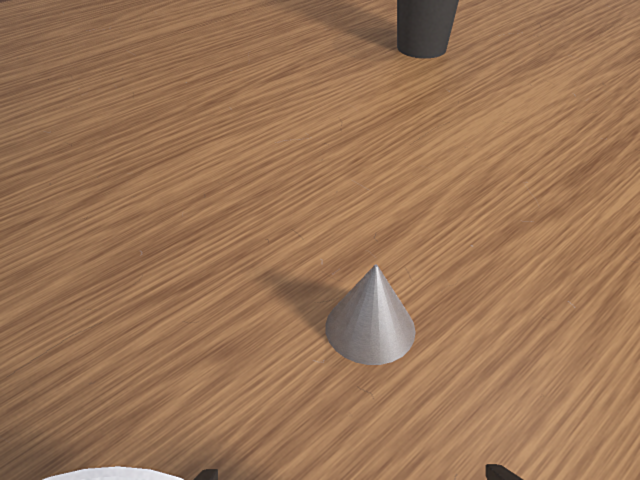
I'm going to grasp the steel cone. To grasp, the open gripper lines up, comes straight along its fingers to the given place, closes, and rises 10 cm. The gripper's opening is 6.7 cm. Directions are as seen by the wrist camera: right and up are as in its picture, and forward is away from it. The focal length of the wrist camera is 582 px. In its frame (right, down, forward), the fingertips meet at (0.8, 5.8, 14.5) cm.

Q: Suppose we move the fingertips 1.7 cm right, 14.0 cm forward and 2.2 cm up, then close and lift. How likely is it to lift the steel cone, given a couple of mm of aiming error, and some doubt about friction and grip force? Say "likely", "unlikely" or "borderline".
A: borderline
